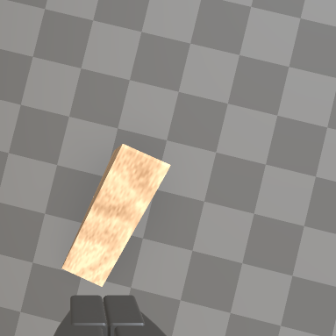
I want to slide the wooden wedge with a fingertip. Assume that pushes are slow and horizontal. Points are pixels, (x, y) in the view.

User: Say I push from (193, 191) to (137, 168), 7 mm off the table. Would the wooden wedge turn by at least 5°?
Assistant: Yes.
